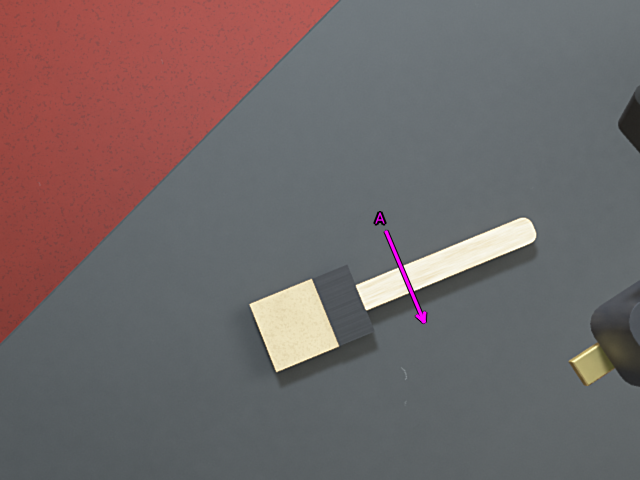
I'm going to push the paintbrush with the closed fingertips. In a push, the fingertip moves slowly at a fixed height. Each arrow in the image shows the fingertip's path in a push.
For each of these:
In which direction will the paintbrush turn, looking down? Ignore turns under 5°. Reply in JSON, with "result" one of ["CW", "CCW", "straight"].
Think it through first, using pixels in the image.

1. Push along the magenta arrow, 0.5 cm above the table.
Center of mass: (368, 295)
Path: (386, 231) to (424, 321)
Looking along the push, its line passes 2.8 cm left of the center of mass.
Pushing on the left turns it clockwise.
Answer: {"result": "CW"}
